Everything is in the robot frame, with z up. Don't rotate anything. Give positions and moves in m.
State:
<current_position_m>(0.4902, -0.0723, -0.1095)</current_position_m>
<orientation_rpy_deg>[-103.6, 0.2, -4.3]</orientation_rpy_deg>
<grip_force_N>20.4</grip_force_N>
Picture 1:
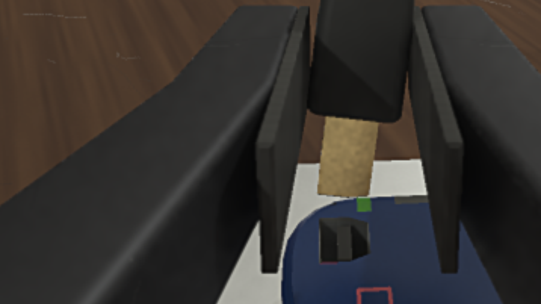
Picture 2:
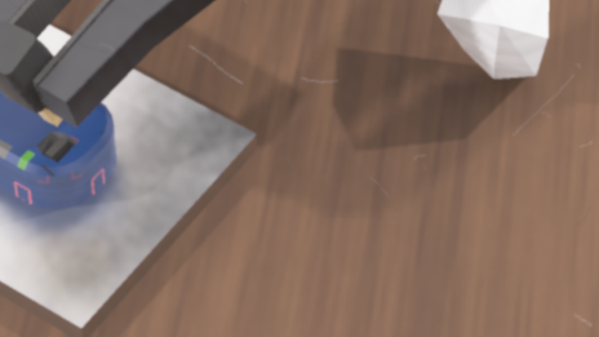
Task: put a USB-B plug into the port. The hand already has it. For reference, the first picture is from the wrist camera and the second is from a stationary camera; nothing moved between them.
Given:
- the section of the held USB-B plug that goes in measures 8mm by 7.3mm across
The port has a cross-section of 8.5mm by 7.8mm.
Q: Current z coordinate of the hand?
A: -0.1095 m
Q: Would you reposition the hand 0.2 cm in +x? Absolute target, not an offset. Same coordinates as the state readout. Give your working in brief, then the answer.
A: Now at (0.4902, -0.0723, -0.1095)
Move by (0.0020, 0.0000, 0.0000)
x: 0.4902 + 0.0020 = 0.4922
y: -0.0723 + 0.0000 = -0.0723
z: -0.1095 + 0.0000 = -0.1095
Answer: (0.4922, -0.0723, -0.1095)
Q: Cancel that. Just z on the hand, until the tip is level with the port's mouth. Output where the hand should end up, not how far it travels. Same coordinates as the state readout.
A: (0.4902, -0.0723, -0.1221)
